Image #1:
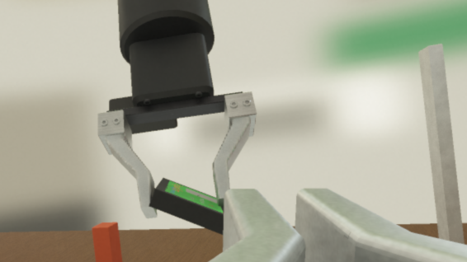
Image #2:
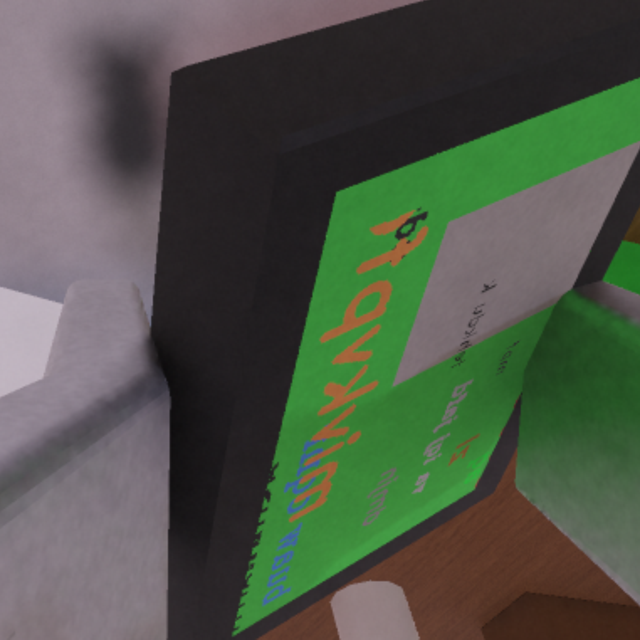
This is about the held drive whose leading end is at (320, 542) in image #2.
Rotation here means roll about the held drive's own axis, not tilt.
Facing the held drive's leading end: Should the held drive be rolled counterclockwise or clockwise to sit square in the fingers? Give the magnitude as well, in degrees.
counterclockwise, 28°
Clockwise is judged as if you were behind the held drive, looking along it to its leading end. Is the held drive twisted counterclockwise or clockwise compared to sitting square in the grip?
counterclockwise
